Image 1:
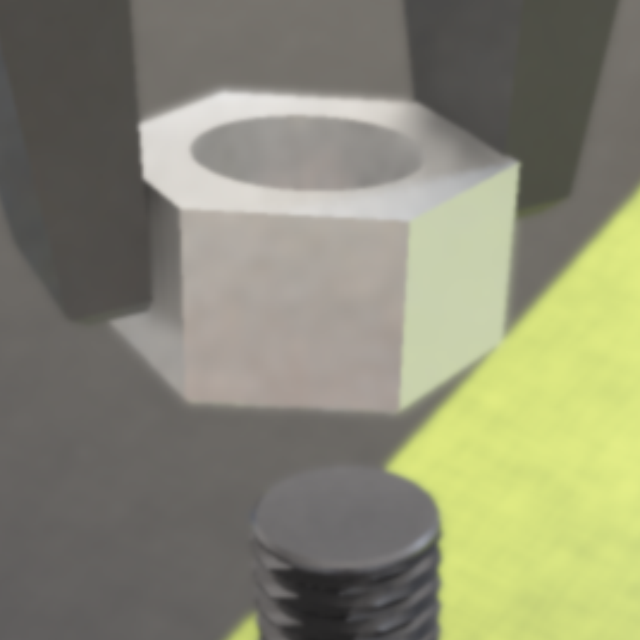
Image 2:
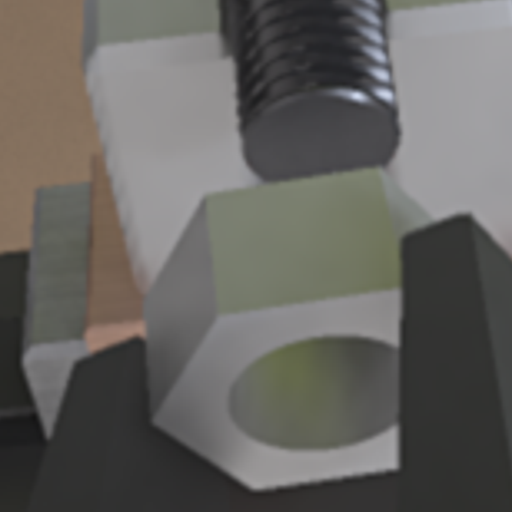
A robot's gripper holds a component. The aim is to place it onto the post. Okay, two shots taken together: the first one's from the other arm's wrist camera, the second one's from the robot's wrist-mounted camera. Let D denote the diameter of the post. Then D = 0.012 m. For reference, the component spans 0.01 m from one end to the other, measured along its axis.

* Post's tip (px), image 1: [345, 511]
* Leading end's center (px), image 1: [304, 336]
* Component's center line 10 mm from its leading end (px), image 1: [308, 155]
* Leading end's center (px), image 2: [305, 273]
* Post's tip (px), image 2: [321, 146]
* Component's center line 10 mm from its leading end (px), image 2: [324, 393]
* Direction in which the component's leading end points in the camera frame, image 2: [-0.10, -0.72, 0.68]
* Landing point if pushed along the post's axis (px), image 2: [292, 148]
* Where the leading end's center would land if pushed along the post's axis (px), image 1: [311, 509]
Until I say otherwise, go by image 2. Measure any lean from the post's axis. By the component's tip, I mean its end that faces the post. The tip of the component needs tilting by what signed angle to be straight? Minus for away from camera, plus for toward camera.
+3°
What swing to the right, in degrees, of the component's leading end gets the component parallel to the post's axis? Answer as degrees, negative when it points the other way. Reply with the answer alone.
3
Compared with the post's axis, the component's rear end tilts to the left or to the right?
Right
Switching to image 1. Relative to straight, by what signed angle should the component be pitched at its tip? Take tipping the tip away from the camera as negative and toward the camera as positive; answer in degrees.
-3°
